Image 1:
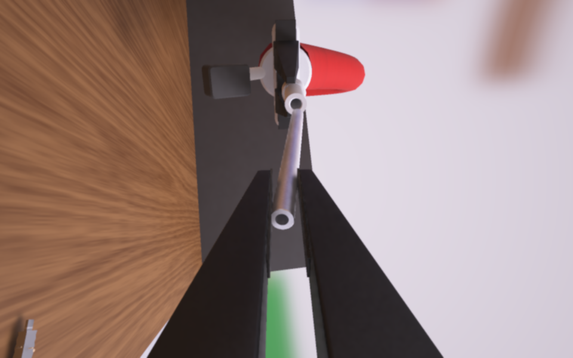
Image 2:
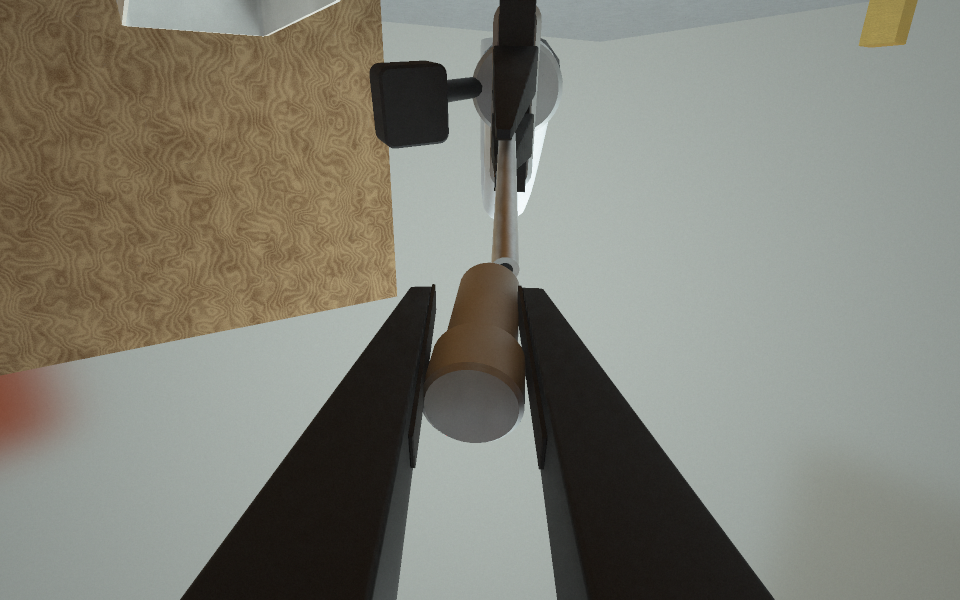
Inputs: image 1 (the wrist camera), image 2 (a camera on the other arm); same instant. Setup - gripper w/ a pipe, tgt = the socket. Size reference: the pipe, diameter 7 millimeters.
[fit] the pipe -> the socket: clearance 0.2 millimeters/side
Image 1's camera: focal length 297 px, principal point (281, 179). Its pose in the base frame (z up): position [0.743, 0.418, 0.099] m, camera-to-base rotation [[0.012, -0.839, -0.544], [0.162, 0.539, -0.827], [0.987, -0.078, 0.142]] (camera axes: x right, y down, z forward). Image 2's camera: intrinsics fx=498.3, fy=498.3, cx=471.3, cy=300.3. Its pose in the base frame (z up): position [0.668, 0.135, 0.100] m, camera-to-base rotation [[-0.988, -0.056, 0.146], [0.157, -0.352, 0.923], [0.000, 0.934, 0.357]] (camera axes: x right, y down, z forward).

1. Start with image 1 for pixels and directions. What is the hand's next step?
Tilt the pipe's rear end 5° to the right and 3° further from the camera, pivoting on its leading end. Shift the pipe 3 mm nearer to the camera. Then guide it straight in.
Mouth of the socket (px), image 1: (295, 104)
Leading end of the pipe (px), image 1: (297, 114)
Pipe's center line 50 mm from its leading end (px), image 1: (293, 144)
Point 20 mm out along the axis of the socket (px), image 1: (297, 114)
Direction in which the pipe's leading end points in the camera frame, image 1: [0.09, -0.46, 0.88]
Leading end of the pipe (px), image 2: (505, 269)
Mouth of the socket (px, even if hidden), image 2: (489, 290)
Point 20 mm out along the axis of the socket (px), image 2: (495, 253)
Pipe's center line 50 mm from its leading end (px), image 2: (506, 189)
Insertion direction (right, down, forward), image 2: [-0.11, 0.49, -0.86]
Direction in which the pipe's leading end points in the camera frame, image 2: [-0.06, 0.58, -0.81]
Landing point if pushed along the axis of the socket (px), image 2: (502, 292)
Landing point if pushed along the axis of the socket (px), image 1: (296, 108)
